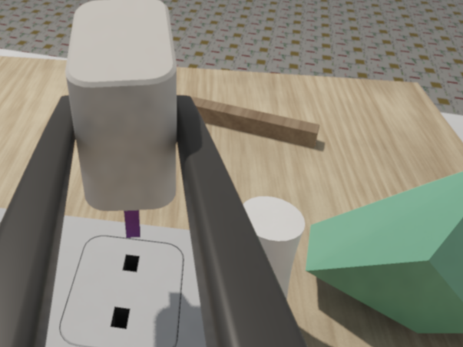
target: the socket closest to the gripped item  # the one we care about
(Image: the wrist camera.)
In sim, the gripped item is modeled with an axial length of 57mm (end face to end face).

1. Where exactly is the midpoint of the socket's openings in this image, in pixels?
(126, 288)

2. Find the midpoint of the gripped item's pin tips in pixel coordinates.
(132, 198)

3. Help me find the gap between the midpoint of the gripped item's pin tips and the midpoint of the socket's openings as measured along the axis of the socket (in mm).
38 mm

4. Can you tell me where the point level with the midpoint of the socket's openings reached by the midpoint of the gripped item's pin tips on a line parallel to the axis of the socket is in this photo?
(131, 286)

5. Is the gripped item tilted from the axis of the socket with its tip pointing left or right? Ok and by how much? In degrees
Right, 3°

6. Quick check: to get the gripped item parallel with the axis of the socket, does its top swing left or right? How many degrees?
Right, 3°

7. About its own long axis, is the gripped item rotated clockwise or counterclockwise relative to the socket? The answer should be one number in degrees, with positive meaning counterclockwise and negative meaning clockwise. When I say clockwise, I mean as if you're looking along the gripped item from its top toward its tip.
9

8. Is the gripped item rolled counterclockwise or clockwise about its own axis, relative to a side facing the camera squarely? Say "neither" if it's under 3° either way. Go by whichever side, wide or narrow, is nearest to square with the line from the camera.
neither

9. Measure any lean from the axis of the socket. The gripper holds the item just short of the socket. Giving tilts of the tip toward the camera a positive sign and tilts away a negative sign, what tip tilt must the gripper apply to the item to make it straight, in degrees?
+8°

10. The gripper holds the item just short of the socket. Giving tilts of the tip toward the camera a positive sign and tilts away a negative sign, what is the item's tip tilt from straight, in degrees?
-8°

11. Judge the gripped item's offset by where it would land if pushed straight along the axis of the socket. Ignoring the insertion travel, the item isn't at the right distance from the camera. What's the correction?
Bring it closer to the camera.

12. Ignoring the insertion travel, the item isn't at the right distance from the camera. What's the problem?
It's too far from the camera.
